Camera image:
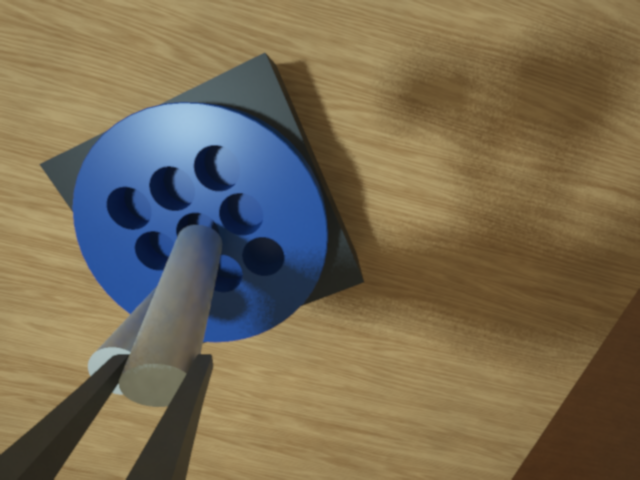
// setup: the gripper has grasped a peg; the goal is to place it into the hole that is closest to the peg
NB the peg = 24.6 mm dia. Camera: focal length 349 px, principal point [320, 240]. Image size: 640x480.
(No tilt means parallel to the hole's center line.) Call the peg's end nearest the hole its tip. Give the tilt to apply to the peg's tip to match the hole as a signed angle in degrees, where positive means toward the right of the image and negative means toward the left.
+6.9°
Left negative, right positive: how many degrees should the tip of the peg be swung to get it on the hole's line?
6.9°
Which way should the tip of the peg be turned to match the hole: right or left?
Right
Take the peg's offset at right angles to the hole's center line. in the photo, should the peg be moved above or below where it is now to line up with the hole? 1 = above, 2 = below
1
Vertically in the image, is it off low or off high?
Low
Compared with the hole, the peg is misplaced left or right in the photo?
Right
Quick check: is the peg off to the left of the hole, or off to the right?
It's off to the right.
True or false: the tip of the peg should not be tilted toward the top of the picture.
True
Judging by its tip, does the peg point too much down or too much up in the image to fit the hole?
up
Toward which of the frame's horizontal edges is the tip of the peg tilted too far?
Toward the top edge
